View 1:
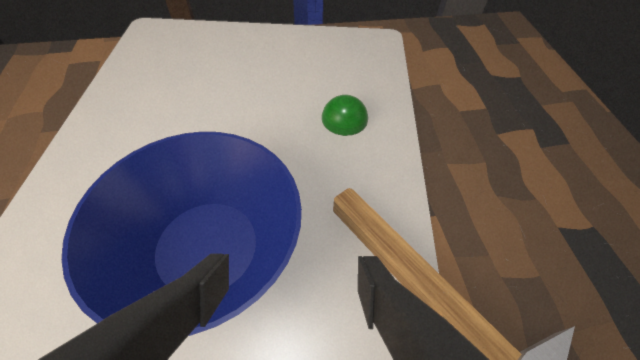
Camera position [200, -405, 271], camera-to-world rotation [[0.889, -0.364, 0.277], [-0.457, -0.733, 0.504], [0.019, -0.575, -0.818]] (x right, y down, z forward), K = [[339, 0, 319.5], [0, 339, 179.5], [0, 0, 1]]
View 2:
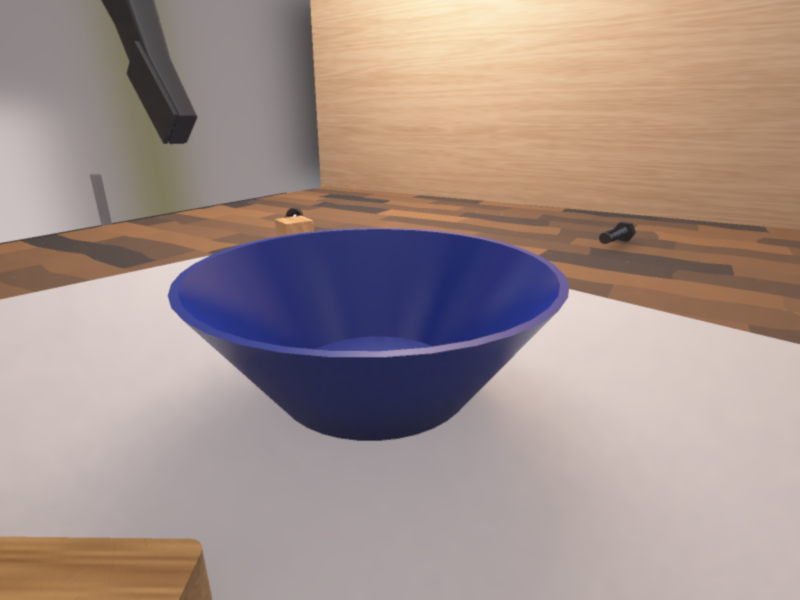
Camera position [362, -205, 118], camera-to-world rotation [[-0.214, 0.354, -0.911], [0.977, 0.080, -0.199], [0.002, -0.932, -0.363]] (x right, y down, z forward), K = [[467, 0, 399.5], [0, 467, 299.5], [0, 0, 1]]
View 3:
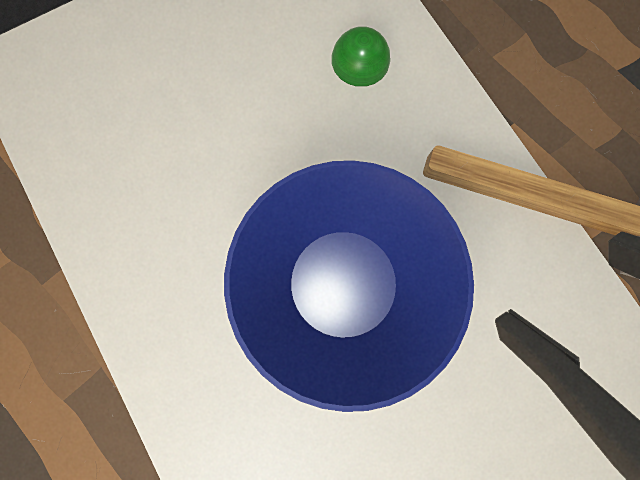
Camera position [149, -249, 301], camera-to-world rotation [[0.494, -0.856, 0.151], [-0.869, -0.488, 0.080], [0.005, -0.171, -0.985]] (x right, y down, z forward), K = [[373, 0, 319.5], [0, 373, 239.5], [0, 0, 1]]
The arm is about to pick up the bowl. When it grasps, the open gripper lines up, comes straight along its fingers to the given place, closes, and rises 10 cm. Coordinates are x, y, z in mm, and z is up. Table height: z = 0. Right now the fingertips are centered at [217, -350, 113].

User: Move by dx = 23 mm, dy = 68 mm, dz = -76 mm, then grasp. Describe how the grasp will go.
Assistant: It swings in the fingers, since they grip too far from its center of mass.

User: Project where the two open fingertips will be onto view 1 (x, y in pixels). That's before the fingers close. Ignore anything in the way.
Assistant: [249, 216] and [327, 217]

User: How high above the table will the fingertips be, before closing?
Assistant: 38 mm

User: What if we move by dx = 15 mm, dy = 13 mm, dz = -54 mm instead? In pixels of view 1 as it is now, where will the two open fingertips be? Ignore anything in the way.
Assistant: [262, 273] and [358, 274]

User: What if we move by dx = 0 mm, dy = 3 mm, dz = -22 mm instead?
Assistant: [235, 281] and [349, 282]

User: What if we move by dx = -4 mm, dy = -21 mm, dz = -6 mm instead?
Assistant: [238, 319] and [372, 321]
